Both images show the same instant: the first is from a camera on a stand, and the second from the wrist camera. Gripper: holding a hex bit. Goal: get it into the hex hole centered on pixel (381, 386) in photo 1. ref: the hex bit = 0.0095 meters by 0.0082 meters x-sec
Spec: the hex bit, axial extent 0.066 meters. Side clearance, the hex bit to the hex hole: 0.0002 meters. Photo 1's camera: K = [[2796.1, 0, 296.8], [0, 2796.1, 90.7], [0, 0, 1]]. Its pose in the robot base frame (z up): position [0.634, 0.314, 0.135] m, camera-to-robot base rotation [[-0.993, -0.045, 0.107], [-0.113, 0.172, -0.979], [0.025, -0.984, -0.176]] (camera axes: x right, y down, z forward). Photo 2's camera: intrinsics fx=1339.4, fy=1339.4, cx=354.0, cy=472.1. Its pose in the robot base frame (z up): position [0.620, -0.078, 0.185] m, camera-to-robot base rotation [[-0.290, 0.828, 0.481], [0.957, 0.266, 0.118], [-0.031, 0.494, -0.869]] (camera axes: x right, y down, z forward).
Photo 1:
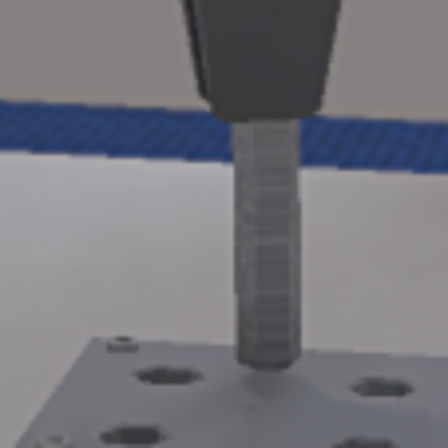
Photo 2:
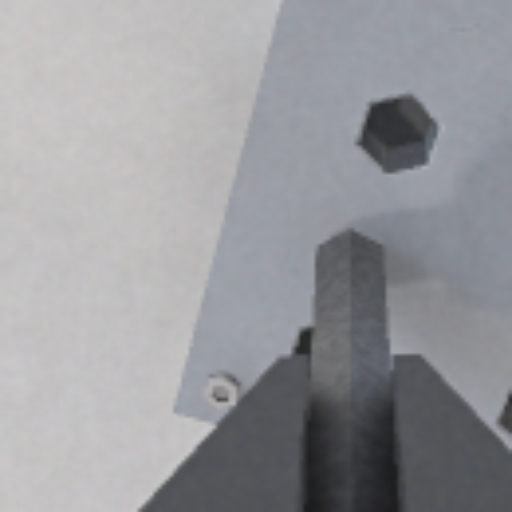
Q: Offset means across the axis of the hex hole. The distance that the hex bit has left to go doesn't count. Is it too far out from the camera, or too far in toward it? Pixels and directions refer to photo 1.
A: Too far out from the camera, 3 mm.
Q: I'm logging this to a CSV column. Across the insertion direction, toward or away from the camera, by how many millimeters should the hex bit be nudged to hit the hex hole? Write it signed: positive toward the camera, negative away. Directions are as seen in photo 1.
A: 3
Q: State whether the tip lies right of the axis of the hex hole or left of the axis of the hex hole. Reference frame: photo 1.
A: Left
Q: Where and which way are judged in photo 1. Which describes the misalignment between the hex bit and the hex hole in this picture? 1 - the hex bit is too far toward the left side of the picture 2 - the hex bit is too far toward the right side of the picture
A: 1
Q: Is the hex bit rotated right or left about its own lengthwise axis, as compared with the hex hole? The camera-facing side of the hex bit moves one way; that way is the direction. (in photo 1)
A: Right
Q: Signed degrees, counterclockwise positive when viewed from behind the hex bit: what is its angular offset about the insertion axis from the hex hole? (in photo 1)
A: +17
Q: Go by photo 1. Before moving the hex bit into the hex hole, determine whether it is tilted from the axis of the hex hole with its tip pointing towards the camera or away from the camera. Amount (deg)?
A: 3 degrees away
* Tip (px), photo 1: [268, 362]
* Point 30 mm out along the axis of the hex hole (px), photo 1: [388, 178]
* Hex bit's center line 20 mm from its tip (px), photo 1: [267, 226]
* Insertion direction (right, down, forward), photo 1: [-0.03, 0.98, 0.18]
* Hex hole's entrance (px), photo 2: [399, 136]
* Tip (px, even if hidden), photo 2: [349, 262]
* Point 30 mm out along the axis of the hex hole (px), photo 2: [398, 218]
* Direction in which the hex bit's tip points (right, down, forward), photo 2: [-0.01, -0.53, 0.85]
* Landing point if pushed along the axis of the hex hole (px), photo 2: [350, 256]
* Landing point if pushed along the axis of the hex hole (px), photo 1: [268, 378]
